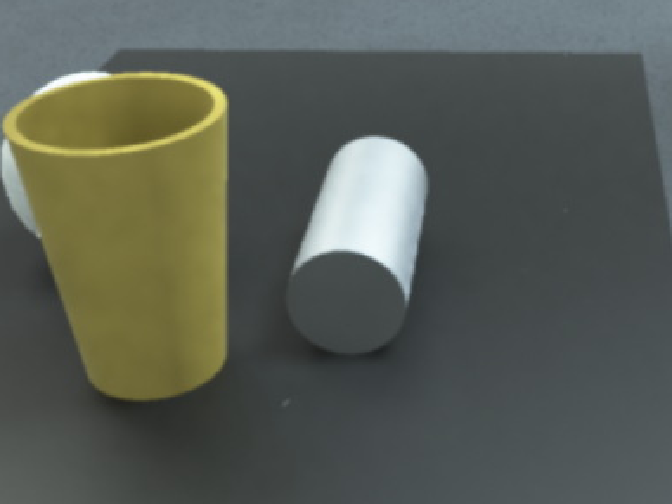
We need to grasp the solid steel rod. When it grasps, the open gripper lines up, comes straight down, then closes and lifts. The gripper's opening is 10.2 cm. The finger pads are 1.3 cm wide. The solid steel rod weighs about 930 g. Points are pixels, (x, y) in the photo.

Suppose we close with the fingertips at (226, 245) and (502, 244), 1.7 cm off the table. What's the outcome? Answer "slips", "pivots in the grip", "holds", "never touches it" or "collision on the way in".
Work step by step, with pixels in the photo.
Way in: clear.
The fingers overlap it by 2.3 cm from their tips.
Width at the pads: 4.0 cm
Once gripped, the pads press on it head-on.
Weight: about 930 g
Center of mass: (363, 237), 0.0 cm horizontally from the middle of where it's gripped
The pads can hold that.
Answer: holds
